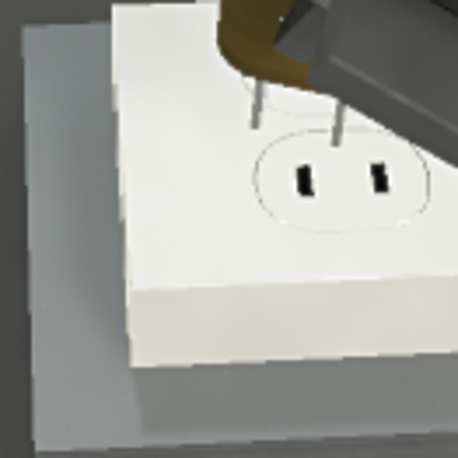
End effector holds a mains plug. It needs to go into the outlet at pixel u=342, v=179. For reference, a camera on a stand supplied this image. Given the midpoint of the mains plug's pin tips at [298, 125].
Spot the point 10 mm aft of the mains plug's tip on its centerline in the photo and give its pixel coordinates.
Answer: [304, 80]
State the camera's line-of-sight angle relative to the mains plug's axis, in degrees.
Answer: 45 degrees
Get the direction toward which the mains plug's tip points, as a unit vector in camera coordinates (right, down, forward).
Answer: [-0.06, 0.73, 0.68]
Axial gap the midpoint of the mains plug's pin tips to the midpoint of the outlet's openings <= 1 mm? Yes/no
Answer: no
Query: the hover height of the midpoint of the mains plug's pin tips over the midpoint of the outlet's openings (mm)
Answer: 30.2 mm
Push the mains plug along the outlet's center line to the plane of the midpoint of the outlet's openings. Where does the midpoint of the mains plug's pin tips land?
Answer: [291, 254]
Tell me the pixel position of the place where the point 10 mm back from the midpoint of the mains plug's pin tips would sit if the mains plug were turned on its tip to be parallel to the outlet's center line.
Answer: [301, 80]
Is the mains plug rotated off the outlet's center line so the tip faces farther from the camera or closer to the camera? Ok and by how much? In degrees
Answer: 0 degrees
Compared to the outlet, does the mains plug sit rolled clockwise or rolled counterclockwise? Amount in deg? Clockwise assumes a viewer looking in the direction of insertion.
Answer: clockwise, 18 degrees
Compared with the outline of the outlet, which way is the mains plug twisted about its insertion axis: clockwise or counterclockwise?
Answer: It's twisted clockwise.
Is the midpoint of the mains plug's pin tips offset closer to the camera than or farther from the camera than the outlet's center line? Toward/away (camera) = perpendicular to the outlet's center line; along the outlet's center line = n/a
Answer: closer
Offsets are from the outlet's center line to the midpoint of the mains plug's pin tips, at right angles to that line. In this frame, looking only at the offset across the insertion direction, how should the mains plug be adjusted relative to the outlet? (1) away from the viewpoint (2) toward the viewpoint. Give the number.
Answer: 1
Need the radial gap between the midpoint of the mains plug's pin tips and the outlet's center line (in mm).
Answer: 19.0 mm
